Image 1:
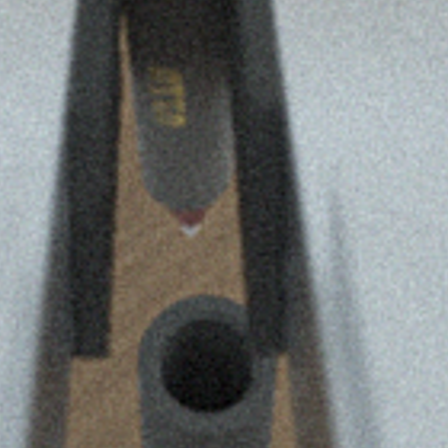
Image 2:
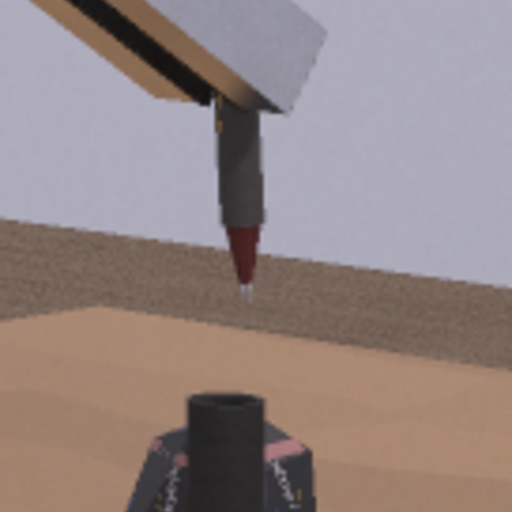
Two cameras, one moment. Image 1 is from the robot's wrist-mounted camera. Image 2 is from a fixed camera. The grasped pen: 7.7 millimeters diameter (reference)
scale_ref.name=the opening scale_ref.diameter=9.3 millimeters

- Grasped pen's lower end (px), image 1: (190,231)
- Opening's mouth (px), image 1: (207,362)
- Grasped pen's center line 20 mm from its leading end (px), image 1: (184,134)
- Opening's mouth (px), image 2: (225,399)
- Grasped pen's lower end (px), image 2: (246,302)
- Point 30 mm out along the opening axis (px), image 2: (226,223)
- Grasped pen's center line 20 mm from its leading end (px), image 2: (240,186)
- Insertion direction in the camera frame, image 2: [-0.01, 1.00, 0.01]
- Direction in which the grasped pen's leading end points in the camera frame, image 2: [0.05, 1.00, 0.02]
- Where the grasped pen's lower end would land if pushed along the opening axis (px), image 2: (246,394)
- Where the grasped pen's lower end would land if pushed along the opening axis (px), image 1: (191,303)
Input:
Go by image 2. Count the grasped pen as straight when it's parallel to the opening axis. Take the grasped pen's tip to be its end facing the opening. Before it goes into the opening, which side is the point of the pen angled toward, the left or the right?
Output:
It's angled toward the right.
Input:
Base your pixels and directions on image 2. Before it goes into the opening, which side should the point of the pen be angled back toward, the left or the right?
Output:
It should be angled back toward the left.
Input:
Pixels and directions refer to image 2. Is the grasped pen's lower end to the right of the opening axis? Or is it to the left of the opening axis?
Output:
Right
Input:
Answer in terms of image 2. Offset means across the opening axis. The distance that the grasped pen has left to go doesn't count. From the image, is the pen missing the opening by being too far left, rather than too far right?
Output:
No
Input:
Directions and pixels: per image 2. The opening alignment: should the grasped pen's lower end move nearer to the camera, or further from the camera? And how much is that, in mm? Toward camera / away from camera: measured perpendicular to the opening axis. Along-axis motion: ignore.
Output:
5 mm nearer
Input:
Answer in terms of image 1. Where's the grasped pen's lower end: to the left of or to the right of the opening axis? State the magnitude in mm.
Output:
2 mm left
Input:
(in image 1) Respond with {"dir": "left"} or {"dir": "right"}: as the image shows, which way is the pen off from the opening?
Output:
{"dir": "left"}
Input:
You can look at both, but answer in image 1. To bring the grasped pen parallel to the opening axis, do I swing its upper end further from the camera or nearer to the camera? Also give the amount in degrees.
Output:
3.3° further
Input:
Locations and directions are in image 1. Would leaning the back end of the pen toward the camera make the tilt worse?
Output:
Yes
